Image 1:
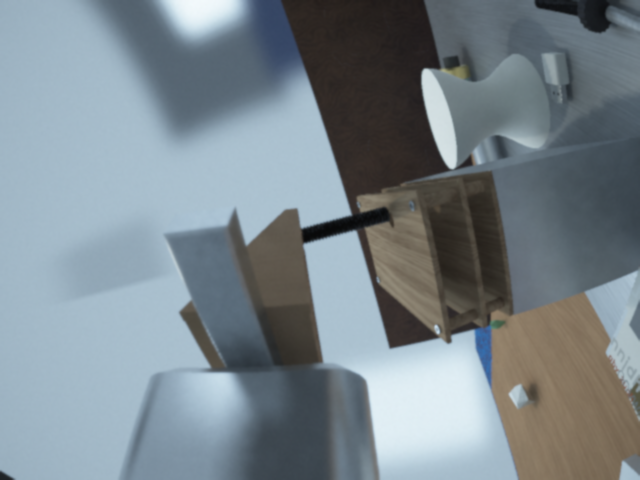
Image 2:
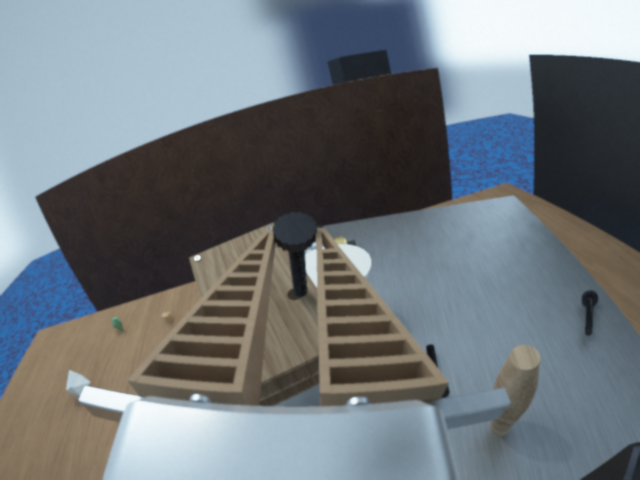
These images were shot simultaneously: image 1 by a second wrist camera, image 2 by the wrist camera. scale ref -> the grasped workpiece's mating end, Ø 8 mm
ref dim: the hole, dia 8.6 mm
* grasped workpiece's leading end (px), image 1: (386, 214)
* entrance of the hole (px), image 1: (390, 219)
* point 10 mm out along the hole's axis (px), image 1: (371, 224)
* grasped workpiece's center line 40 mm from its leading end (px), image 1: (305, 235)
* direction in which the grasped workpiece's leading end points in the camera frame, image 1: [0.95, -0.26, 0.19]
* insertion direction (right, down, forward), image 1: [0.96, -0.28, 0.07]
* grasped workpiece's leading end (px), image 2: (300, 291)
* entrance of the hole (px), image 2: (294, 294)
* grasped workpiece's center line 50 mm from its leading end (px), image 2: (294, 230)
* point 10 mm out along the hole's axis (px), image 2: (292, 282)
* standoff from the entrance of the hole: 1.8 mm
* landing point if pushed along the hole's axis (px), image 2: (300, 293)
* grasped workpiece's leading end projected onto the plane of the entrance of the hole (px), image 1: (390, 213)
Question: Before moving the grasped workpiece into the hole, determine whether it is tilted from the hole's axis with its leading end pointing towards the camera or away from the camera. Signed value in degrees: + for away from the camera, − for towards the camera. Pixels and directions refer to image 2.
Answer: +6
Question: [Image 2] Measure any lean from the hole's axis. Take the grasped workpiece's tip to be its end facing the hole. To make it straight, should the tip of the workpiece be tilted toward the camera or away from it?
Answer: The tip should be tilted 6° toward the camera.
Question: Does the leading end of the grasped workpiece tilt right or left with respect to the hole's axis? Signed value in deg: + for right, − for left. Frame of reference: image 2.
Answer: -4
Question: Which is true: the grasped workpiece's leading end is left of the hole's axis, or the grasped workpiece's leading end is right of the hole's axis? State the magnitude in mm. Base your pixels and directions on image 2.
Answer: right, 3.3 mm
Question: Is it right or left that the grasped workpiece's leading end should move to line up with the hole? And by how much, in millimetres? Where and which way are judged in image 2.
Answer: left, 3.3 mm
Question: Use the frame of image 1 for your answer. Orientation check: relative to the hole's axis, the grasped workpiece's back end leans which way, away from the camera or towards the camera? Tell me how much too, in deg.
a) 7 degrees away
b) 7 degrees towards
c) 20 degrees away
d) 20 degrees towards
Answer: b
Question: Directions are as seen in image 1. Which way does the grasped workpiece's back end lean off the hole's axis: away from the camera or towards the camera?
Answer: towards
